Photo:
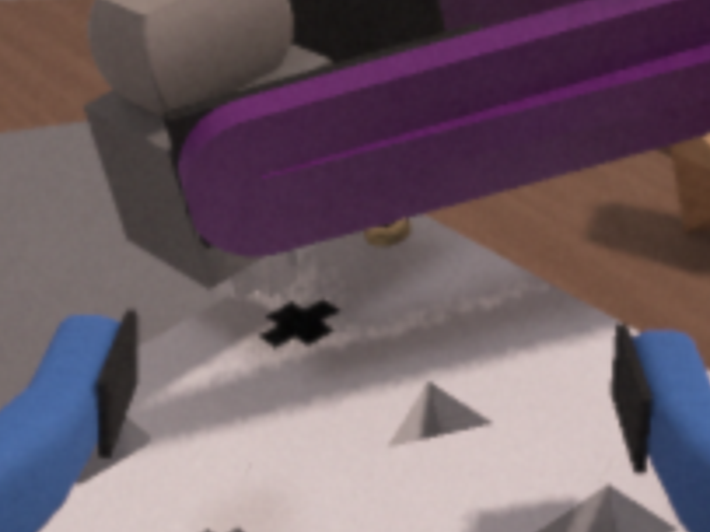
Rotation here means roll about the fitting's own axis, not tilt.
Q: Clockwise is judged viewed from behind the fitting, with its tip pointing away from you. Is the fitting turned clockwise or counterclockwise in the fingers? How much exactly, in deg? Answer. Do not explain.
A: Counterclockwise, 28°

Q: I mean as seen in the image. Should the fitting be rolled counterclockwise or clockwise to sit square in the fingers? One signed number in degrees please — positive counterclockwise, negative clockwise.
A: -28
